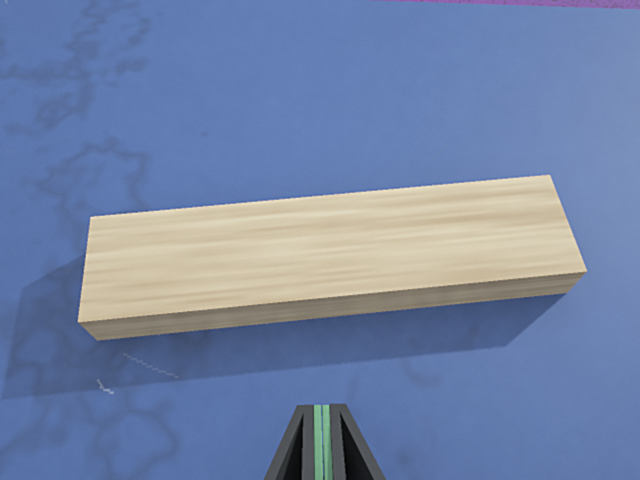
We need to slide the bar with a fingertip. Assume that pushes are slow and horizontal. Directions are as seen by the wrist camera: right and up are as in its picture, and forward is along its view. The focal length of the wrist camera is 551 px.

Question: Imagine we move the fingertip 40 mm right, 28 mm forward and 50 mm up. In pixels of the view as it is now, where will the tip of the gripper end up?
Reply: (470, 214)

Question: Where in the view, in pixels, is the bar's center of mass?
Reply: (330, 255)

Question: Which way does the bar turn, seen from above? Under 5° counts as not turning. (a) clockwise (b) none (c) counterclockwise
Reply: c
